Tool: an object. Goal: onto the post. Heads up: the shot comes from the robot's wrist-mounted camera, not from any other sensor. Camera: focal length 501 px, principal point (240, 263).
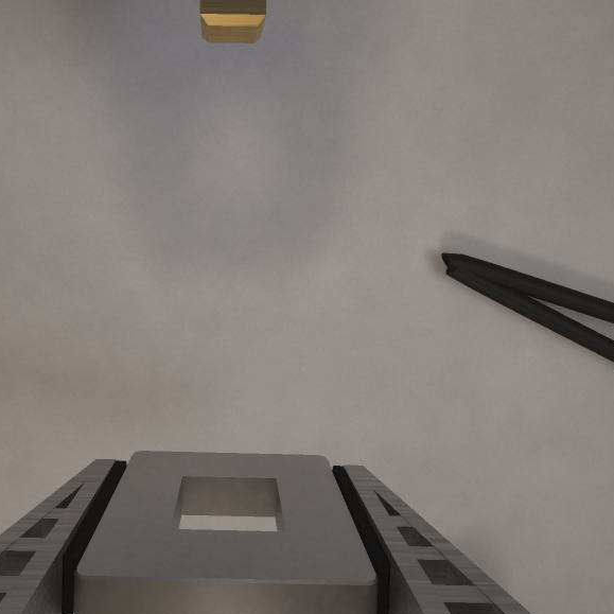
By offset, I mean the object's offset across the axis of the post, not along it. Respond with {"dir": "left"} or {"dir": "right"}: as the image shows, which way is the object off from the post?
{"dir": "left"}
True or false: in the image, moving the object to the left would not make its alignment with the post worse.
False
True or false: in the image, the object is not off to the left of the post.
False
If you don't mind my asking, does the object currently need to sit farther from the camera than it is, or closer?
farther
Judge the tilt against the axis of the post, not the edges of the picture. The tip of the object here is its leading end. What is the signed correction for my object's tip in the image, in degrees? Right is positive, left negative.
-2°
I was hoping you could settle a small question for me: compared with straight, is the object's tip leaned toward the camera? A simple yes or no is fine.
No
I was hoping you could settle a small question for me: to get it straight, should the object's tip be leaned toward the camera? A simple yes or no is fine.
Yes
